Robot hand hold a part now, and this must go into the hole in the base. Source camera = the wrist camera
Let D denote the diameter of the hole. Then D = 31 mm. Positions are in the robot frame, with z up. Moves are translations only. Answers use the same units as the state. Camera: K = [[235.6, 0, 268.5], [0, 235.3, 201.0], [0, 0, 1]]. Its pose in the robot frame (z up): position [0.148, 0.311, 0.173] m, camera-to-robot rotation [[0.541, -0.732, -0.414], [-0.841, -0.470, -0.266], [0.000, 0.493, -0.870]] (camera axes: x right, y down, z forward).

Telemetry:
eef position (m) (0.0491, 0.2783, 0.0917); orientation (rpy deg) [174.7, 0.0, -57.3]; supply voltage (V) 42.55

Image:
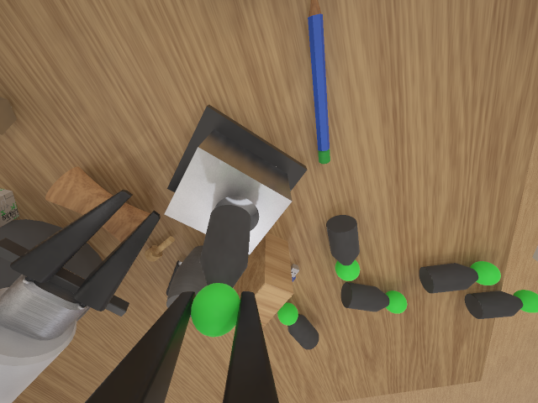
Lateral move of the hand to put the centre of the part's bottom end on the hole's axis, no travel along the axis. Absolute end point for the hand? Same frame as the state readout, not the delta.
(0.0499, 0.2752, 0.0917)
